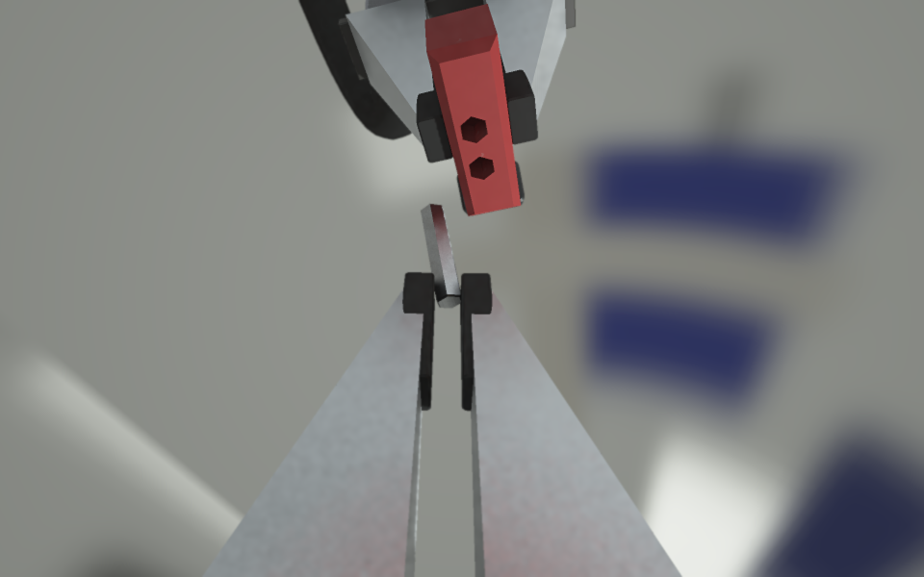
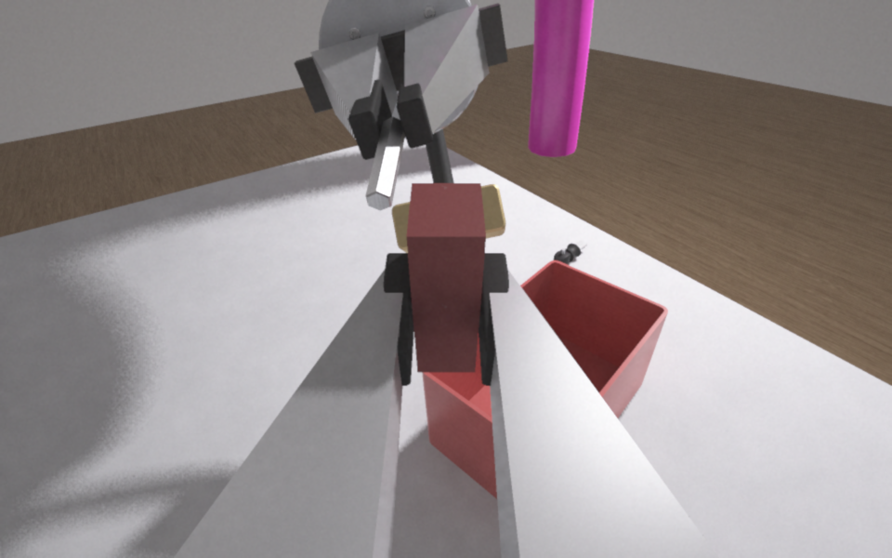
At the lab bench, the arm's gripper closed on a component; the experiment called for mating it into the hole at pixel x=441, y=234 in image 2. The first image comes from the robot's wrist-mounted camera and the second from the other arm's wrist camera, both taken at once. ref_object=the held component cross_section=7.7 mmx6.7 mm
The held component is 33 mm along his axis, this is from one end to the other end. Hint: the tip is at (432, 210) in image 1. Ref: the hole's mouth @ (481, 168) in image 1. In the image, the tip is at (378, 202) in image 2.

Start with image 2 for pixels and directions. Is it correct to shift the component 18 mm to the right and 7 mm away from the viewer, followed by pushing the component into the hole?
No. Tilt the component's rear end 2.6° to the left and 11.1° away from the viewer, pivoting on its tip. Then make that move, and slide it straight in.
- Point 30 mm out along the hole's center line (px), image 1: (493, 237)
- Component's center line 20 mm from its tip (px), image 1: (442, 263)
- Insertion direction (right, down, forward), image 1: [-0.07, -0.75, 0.66]
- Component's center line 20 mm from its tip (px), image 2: (388, 153)
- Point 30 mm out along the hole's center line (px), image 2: (442, 177)
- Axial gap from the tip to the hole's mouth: 2 mm
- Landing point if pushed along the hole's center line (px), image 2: (377, 207)
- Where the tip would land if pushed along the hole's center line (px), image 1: (432, 205)
